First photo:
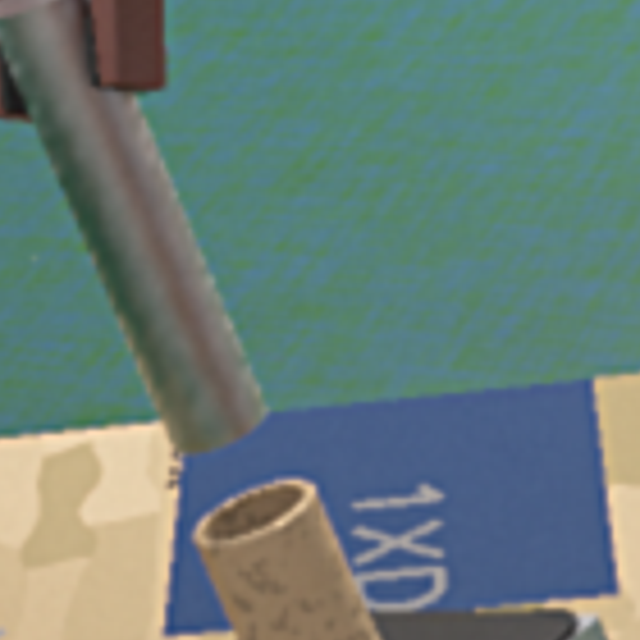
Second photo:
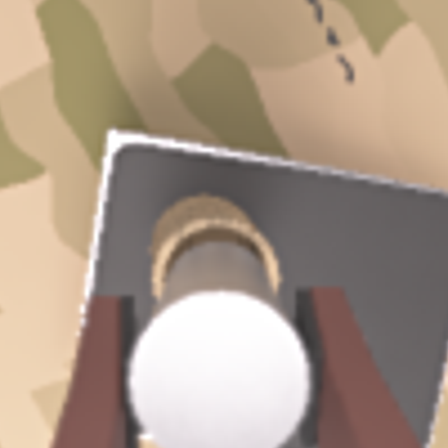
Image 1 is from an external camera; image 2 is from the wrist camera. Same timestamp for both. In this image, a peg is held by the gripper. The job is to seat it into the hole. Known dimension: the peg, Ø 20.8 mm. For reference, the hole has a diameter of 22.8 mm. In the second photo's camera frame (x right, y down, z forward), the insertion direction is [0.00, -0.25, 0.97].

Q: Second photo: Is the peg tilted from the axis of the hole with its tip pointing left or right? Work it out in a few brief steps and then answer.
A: Tip at (218, 294)
50 mm back along its center line: (218, 328)
If it were straight, that would be at (238, 348)
The difference has a component of 19.9 px left
At about 6.42 px/mm, that's 19.9 / 6.42 = 3.1 mm
Its rear end leans asin(3.1 / 50) = 4° that way, so its tip points right
Answer: Right

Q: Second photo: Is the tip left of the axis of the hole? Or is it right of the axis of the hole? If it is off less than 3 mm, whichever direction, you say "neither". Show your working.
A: Tip at (218, 294), hole at (216, 280)
Gap along the axis ≈ 19.3 mm
Pushed straight in, it lands at (212, 279)
Its miss has a component of 3.9 px left
Scale that way ≈ 4.74 px/mm
Offset = 3.9 / 4.74 = 0.8 mm
Answer: neither

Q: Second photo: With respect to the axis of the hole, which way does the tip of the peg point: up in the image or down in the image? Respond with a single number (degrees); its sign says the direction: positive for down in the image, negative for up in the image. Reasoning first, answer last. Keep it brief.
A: Tip at (218, 294)
50 mm back along its center line: (218, 328)
If it were straight, that would be at (238, 348)
The difference has a component of 19.2 px up in the image
At about 6.3 px/mm, that's 19.2 / 6.3 = 3.0 mm
Its rear end leans asin(3.0 / 50) = 3° that way, so its tip points down in the image
Answer: 3
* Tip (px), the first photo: (219, 426)
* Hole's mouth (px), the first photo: (253, 512)
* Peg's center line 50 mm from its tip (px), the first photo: (125, 207)
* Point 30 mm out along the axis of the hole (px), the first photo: (195, 379)
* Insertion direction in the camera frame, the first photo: [0.40, 0.92, 0.07]
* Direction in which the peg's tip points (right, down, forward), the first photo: [0.38, 0.91, 0.16]
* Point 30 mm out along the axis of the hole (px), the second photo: (226, 305)
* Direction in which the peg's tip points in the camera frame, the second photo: [0.07, -0.19, 0.98]
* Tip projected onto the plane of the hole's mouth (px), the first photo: (256, 512)

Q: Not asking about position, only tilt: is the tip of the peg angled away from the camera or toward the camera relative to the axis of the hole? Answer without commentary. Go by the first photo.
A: Away

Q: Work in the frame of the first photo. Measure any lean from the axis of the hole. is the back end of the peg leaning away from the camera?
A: no
